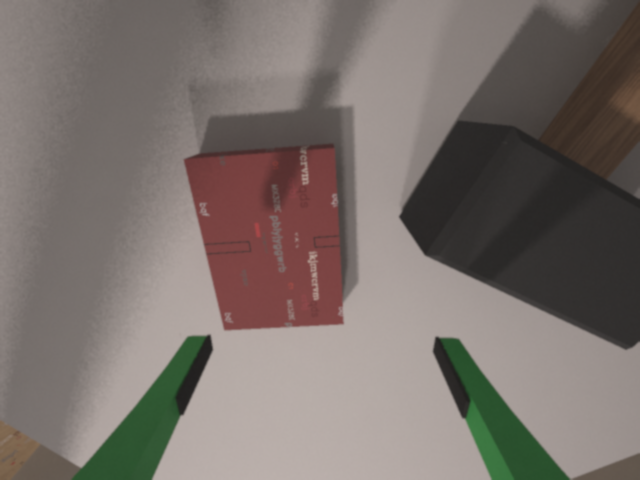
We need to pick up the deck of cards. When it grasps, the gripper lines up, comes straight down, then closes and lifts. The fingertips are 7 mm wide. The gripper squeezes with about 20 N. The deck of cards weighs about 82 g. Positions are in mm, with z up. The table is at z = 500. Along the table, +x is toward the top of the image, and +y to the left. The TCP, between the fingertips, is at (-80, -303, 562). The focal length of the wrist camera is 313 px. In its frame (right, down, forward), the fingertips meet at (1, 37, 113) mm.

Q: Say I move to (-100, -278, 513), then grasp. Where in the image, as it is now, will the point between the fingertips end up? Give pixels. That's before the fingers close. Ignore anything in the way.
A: (276, 308)

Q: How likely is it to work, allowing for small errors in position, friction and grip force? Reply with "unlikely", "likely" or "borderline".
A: likely
